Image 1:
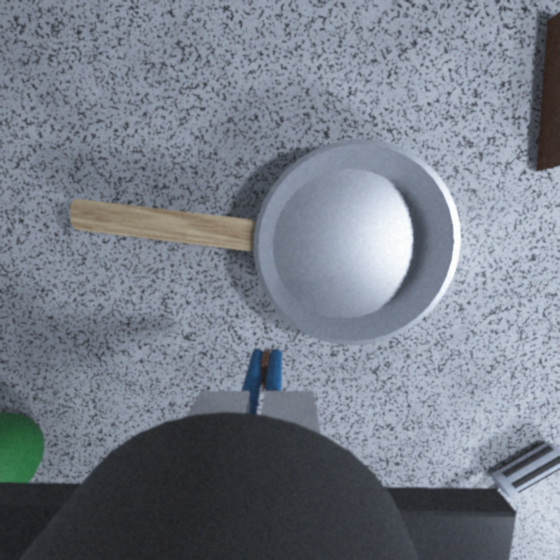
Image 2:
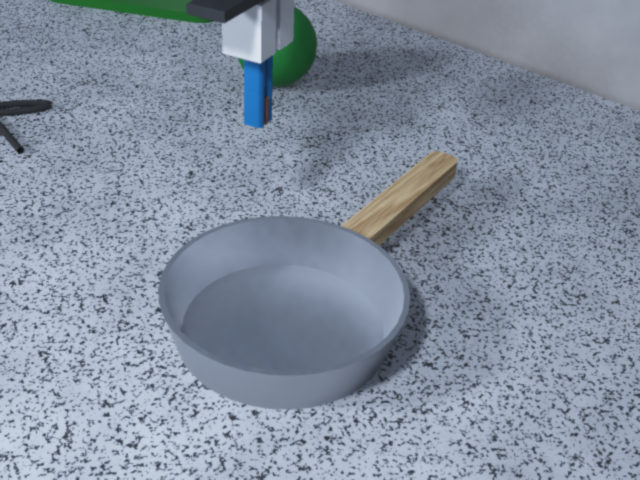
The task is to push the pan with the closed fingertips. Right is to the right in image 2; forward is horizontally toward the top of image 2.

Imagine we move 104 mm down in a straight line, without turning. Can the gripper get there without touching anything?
No.
